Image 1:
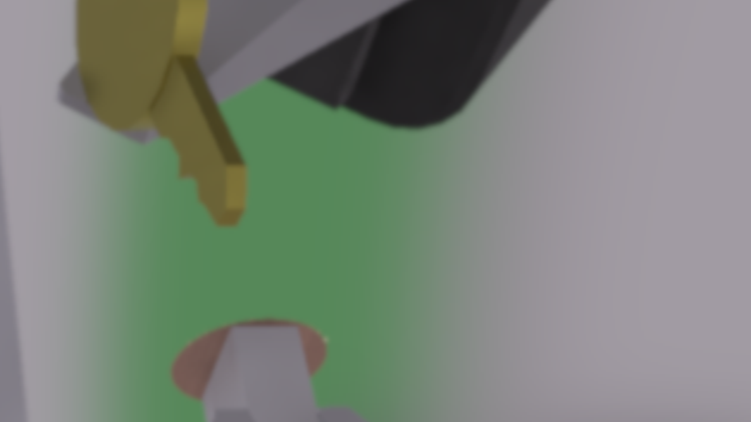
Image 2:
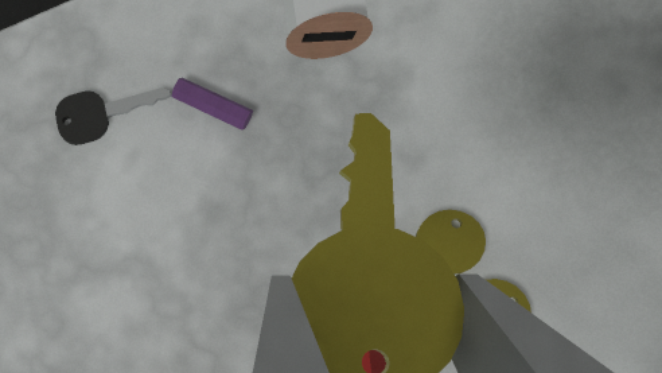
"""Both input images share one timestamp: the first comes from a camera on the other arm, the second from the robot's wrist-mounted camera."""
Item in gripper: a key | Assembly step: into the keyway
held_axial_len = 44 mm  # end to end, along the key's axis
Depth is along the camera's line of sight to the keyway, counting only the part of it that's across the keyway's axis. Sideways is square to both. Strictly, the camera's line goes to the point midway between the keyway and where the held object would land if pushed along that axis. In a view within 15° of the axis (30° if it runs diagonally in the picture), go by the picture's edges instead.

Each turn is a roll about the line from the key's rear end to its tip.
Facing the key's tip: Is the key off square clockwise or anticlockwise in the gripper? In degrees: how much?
Clockwise, 9 degrees
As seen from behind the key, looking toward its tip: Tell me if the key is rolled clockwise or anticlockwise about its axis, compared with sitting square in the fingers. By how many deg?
Anticlockwise, 9 degrees
